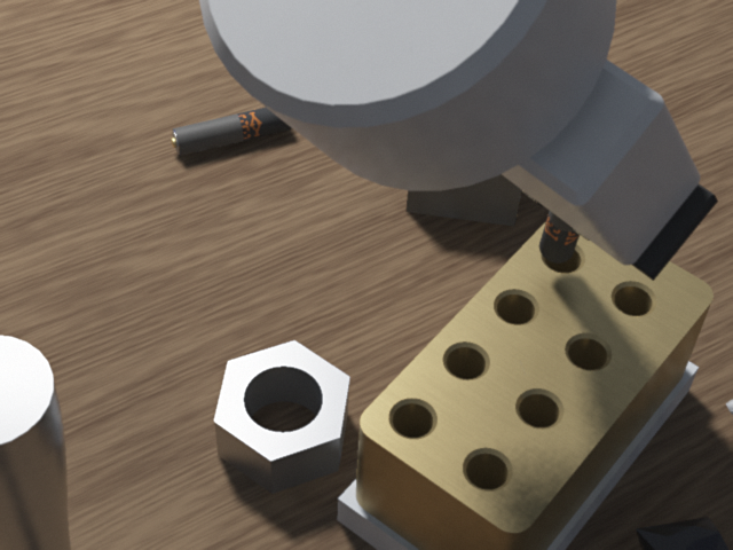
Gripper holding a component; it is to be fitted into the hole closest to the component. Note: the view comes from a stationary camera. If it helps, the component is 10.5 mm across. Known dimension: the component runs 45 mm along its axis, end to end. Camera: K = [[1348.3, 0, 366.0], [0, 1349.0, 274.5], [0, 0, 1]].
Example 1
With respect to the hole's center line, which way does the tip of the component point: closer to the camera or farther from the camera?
farther

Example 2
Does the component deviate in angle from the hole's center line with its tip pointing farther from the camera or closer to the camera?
farther

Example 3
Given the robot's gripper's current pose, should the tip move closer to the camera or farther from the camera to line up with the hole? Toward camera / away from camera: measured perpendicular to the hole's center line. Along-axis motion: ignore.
farther

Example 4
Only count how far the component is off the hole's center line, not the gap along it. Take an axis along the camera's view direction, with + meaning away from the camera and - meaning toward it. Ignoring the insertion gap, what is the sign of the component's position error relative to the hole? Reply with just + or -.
-
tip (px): (556, 248)
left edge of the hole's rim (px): (544, 252)
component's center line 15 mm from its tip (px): (564, 223)
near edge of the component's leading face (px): (552, 262)
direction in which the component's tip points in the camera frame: [-0.04, 0.46, 0.89]
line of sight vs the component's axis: 30 degrees
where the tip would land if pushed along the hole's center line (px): (552, 266)
